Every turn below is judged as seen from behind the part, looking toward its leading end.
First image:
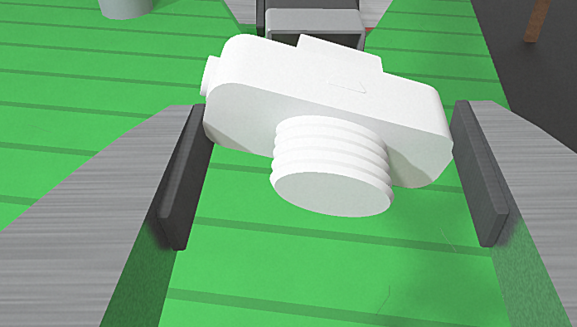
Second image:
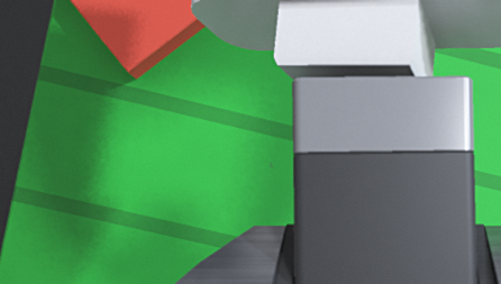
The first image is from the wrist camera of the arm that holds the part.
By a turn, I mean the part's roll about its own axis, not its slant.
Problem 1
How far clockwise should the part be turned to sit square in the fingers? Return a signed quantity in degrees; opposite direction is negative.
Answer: -20
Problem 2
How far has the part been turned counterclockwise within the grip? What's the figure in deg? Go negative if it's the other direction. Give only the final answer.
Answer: -20
